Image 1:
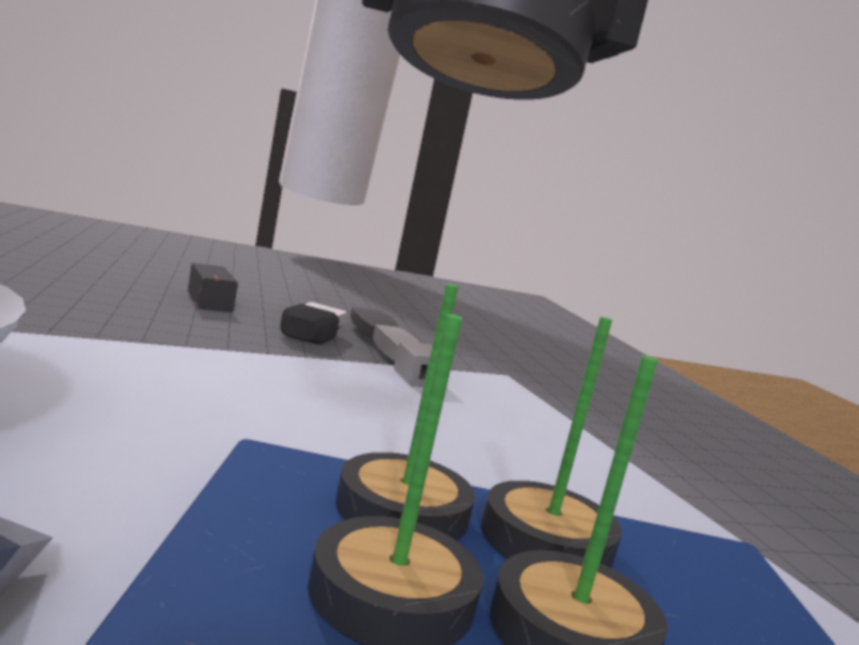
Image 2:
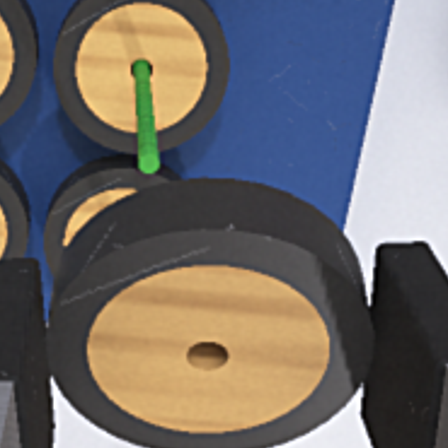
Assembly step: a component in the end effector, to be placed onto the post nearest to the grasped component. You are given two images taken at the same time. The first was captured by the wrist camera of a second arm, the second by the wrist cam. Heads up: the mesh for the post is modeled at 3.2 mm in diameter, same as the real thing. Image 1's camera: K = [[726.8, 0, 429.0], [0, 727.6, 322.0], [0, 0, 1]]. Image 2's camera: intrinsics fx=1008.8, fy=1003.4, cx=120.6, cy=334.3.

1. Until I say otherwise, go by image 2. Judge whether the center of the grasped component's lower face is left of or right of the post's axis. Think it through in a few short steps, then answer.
Leading end at (206, 298), post at (149, 164)
Gap along the axis ≈ 47.5 mm
Pushed straight on, it lands at (182, 156)
Its miss has a component of 34.5 px right
Scale that way ≈ 6.36 px/mm
Offset = 34.5 / 6.36 = 5.4 mm
Answer: Right

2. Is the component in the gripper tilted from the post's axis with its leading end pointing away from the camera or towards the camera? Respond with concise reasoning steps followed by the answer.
If it were straight, the component would be seen about 29° from end-on
It's seen about 43° from end-on
Its back end leans 43 - 29 = 14° away from the camera, so its leading end points towards the camera
Answer: Towards

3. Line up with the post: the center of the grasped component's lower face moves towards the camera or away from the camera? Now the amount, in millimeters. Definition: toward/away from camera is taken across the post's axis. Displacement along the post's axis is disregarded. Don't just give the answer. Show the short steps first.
Image 2: leading end at (206, 298), post at (149, 164)
Image 1: leading end at (483, 59), post at (454, 316)
Let g be the gap along the axis, d the offset away from image 2's camera, and s the offset to the right in image 2
s ≈ 5.4 mm
In image 2 it looks 16.1 mm out along the axis: 0.36 g + 0.93 d - 0.04 s = 16.1
In image 1 it looks 46.2 mm out along the axis: 0.98 g + 0.18 d - 0.05 s = 46.2
Solving: g = 47.6 mm, d = -0.9 mm
Answer: Away, 0.9 mm

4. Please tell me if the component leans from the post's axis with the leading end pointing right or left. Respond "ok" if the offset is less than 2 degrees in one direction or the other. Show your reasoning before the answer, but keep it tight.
Leading end at (206, 298)
10 mm back along its center line: (207, 360)
If it were straight, that would be at (213, 342)
The difference has a component of 8.0 px left
At about 9.21 px/mm, that's 8.0 / 9.21 = 0.9 mm
Its back end leans asin(0.9 / 10) = 5° that way, so its leading end points right
Answer: Right
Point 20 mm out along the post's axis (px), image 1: (477, 215)
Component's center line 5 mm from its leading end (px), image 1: (490, 32)
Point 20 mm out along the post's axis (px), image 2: (153, 214)
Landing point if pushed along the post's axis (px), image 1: (428, 312)

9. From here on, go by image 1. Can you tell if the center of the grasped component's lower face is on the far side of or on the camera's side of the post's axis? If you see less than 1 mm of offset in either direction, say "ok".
Camera's side

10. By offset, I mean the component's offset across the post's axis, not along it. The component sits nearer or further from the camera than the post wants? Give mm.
Nearer, 2.0 mm.
